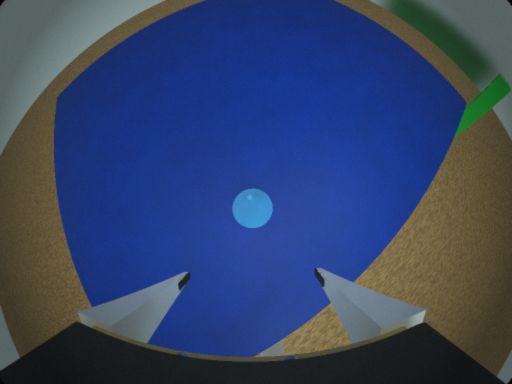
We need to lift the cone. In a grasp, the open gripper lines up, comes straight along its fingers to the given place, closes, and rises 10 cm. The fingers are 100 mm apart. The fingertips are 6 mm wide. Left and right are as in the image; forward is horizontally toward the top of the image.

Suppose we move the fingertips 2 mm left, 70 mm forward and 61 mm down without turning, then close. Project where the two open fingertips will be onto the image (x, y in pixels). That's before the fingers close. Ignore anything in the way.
(209, 207) and (296, 203)

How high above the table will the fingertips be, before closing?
14 mm

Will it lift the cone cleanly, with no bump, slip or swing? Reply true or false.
true

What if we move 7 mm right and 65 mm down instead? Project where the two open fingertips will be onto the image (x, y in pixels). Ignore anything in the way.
(216, 268) and (305, 264)

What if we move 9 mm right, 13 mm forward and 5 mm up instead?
(198, 260) and (326, 254)

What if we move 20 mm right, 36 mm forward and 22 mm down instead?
(220, 235) and (328, 228)

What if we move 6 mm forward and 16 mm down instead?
(196, 266) and (309, 262)
